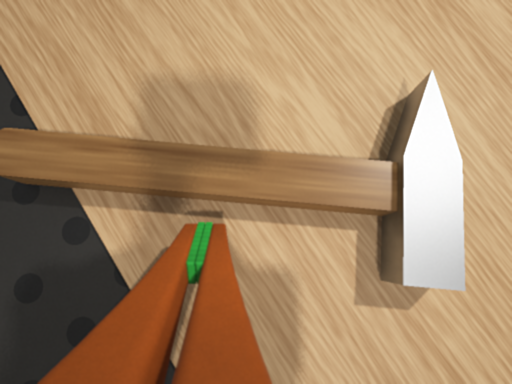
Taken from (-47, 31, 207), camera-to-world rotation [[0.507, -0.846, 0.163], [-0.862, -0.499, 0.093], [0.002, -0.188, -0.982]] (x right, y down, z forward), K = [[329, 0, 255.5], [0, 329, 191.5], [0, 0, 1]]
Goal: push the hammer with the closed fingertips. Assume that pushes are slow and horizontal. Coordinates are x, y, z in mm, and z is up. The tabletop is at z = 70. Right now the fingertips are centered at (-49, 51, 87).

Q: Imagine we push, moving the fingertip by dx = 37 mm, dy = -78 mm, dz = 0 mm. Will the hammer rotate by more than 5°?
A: Yes

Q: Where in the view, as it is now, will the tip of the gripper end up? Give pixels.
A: (443, 252)
